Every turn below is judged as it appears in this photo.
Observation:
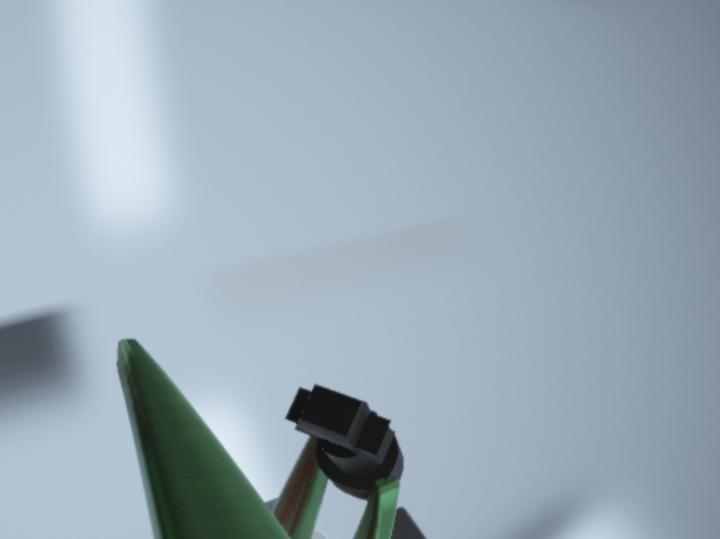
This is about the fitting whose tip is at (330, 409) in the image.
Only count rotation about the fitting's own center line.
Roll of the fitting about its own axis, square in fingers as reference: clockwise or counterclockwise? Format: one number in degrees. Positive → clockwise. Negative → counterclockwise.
-30.2
